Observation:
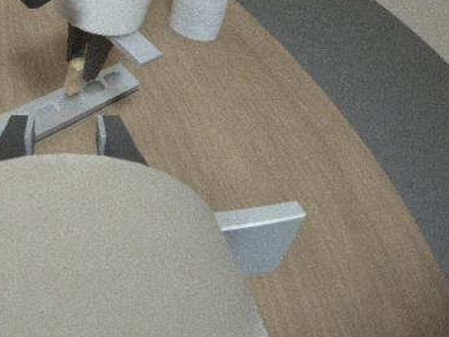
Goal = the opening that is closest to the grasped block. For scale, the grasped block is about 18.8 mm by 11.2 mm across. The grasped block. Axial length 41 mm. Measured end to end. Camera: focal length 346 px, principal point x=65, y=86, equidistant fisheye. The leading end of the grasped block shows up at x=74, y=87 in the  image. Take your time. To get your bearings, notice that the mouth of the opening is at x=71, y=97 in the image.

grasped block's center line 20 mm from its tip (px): x=78, y=75
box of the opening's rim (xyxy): [57, 88, 85, 107]
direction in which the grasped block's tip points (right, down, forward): [-0.14, 0.53, 0.84]
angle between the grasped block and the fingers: 9°
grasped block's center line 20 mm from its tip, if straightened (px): x=78, y=72

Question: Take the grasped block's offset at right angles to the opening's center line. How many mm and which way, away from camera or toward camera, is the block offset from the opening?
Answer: 3.3 mm away from the camera.

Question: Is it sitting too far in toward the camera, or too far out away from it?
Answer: Too far out away from it

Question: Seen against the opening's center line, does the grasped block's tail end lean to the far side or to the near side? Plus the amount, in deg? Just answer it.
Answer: 9° to the near side

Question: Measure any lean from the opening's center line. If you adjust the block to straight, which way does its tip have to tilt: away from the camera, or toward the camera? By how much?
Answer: Toward the camera, 9 degrees
